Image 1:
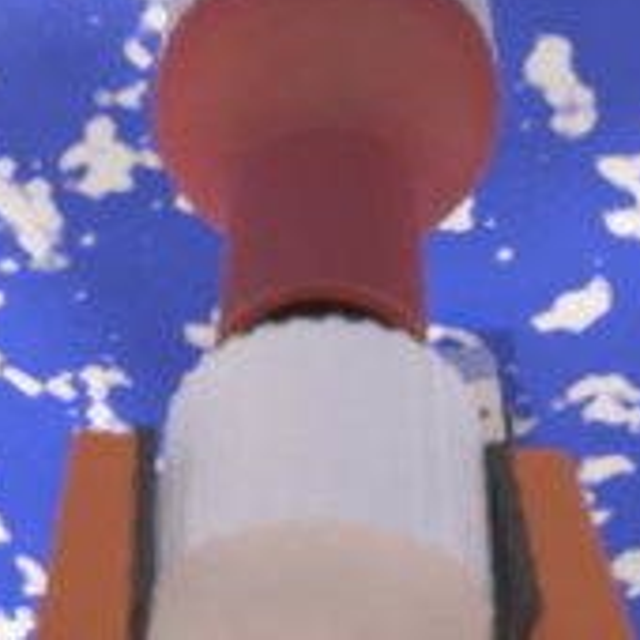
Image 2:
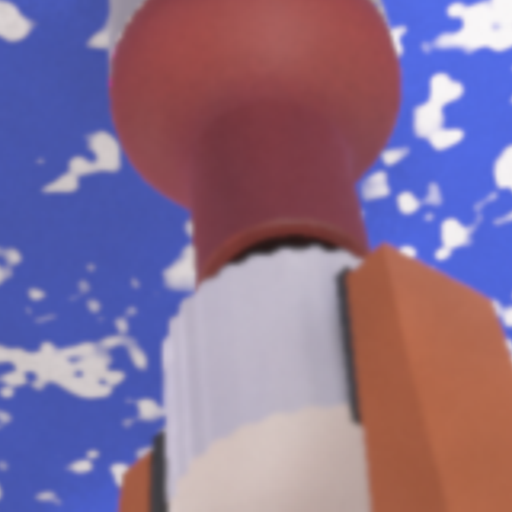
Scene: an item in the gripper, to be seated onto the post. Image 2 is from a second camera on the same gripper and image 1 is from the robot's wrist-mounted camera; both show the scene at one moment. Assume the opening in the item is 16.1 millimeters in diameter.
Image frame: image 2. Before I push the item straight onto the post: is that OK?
Yes. It's lined up and straight, so push it straight on.
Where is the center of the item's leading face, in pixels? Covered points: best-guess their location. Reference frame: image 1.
(323, 431)
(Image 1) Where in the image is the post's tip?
(321, 363)
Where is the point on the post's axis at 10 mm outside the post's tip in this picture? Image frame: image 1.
(318, 461)
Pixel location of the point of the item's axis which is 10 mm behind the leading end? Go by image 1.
(319, 538)
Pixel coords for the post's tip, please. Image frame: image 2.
(287, 291)
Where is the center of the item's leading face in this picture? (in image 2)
(294, 348)
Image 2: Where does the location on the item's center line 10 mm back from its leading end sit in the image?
(307, 434)
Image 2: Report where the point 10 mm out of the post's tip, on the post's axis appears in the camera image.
(299, 369)
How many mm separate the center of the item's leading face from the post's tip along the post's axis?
7.2 mm
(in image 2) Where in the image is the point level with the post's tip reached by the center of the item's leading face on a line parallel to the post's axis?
(286, 293)
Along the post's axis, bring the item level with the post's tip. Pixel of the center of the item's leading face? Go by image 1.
(324, 362)
